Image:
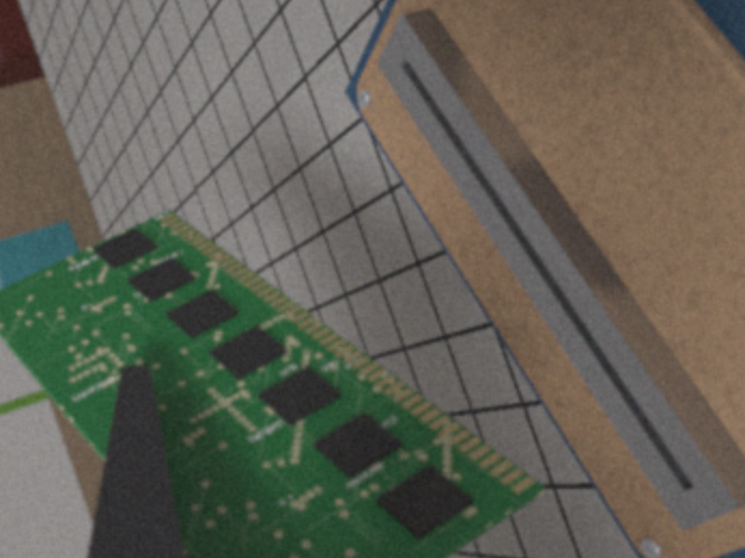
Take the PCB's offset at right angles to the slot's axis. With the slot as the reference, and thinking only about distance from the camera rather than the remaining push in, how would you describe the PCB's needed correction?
Closer to the camera

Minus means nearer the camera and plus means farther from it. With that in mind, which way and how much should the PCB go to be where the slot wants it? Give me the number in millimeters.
-2.5 mm

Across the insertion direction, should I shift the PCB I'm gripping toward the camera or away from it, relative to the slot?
I should shift it toward the camera.

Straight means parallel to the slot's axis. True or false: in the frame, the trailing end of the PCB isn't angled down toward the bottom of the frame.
False

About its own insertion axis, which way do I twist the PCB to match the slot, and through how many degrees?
Clockwise, through 27 degrees.

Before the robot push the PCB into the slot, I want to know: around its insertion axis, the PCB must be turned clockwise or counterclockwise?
Clockwise

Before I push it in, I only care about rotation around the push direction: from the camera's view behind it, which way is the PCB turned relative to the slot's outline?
Counterclockwise

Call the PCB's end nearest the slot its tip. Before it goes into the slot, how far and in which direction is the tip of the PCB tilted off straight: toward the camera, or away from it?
2° away from the camera

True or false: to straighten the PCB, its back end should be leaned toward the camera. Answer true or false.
false

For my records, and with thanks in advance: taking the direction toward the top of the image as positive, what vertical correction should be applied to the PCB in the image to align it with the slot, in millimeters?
-1.0 mm

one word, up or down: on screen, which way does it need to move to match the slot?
down

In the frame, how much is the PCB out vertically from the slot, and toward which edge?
1.0 mm, toward the top edge
